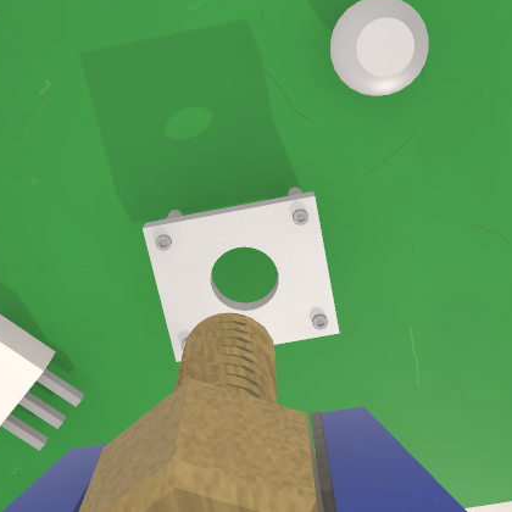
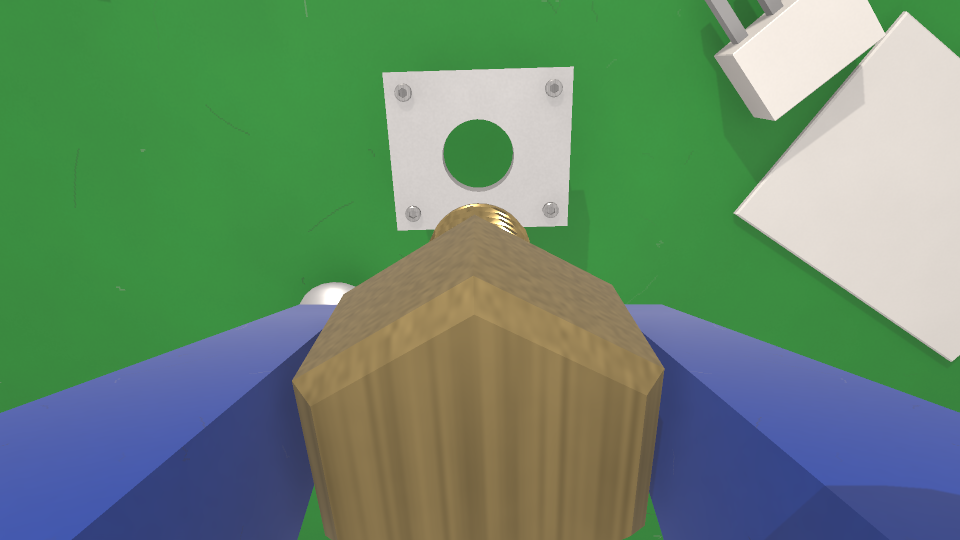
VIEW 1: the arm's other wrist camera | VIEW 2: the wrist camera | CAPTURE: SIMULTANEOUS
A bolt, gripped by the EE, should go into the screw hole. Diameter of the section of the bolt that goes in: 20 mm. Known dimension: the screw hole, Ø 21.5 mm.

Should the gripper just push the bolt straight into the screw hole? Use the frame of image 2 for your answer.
Not yet. Move the bolt 8.5 mm toward the top of the picture. Then guide it straight in.
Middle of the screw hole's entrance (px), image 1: [244, 279]
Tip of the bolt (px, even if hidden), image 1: [229, 352]
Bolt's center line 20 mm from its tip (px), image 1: [223, 409]
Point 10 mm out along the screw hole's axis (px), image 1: [243, 292]
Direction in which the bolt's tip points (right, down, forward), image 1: [0.01, -0.24, 0.97]
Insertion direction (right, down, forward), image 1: [0.00, -0.24, 0.97]
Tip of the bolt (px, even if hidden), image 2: [479, 250]
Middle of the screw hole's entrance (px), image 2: [478, 156]
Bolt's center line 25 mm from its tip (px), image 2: [479, 308]
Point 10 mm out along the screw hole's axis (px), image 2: [478, 162]
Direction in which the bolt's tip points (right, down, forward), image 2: [-0.01, -0.38, 0.93]
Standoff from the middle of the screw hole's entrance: 58.9 mm
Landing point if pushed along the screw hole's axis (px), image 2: [479, 184]
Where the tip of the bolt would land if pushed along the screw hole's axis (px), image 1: [238, 254]

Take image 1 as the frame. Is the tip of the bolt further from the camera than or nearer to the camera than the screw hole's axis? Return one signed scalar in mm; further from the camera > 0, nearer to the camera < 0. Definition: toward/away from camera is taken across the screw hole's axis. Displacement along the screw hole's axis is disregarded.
-8.1

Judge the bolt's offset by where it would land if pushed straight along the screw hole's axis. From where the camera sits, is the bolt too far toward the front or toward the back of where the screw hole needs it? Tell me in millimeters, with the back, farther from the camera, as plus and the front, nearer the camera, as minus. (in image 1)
-8.1 mm
